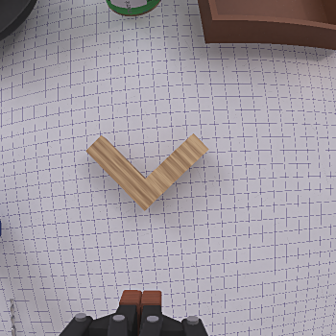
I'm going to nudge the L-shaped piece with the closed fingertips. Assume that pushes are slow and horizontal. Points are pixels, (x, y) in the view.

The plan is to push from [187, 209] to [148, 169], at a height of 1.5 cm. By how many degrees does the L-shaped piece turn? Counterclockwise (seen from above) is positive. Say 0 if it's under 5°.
0
